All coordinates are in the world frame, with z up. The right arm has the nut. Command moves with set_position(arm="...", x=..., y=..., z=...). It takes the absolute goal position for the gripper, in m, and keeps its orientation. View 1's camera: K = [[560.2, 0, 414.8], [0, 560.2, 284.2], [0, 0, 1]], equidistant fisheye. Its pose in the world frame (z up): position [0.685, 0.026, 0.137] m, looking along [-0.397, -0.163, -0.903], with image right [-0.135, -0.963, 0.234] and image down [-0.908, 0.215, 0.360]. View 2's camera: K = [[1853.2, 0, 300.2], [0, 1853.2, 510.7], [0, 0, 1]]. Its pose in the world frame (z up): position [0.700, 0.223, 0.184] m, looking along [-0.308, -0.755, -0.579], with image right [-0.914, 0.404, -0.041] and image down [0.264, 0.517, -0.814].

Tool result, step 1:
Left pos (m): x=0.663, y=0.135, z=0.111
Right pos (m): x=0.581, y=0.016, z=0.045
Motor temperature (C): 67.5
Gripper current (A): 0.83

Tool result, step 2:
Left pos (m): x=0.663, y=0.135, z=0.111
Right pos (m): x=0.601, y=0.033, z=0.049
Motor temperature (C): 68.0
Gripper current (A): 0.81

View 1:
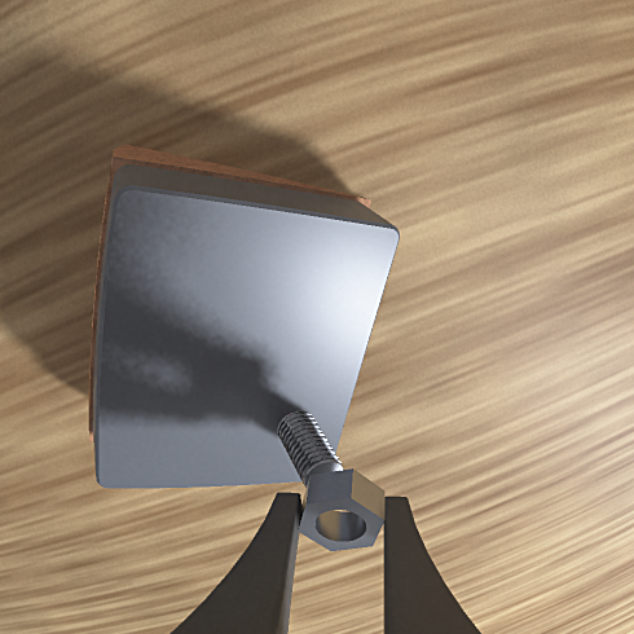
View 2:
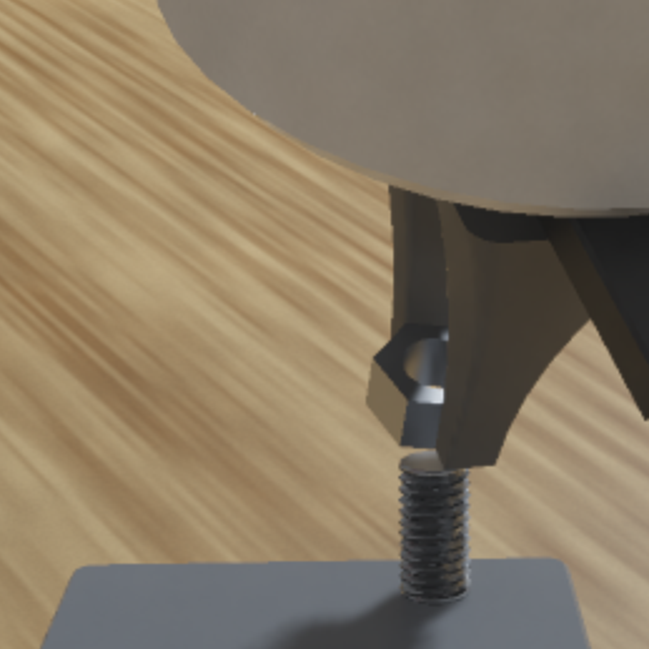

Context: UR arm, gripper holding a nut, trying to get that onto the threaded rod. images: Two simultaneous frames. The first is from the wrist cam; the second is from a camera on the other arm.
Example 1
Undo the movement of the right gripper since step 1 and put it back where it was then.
set_position(arm="right", x=0.581, y=0.016, z=0.045)

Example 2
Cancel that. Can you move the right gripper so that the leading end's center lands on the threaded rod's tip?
set_position(arm="right", x=0.602, y=0.036, z=0.043)

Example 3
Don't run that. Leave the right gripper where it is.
set_position(arm="right", x=0.601, y=0.033, z=0.049)

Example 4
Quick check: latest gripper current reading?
0.81 A
